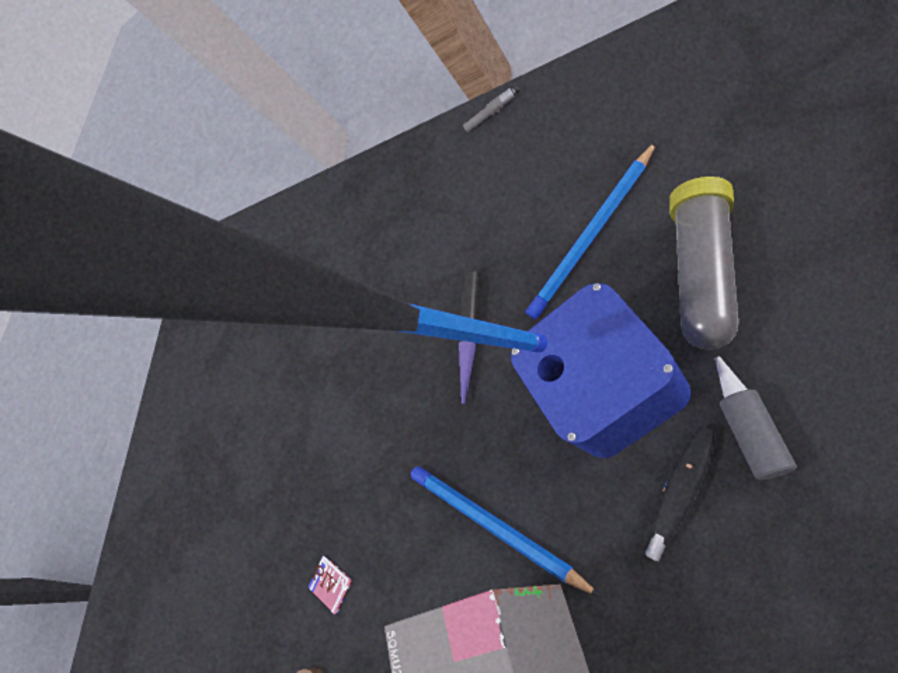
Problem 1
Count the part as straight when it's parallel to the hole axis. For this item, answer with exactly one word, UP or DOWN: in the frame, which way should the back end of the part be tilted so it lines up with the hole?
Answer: UP

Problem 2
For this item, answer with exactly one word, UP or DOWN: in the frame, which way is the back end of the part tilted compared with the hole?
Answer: DOWN

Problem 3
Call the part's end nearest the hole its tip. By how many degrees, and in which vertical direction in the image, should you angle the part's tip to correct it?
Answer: 17° down

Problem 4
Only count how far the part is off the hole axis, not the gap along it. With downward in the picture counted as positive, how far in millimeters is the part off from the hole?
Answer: -3.3 mm

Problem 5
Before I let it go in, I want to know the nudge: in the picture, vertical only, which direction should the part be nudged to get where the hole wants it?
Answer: Down

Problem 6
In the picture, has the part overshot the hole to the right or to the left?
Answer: It has overshot to the right.

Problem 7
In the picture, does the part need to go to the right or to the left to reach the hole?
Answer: It needs to go to the left.
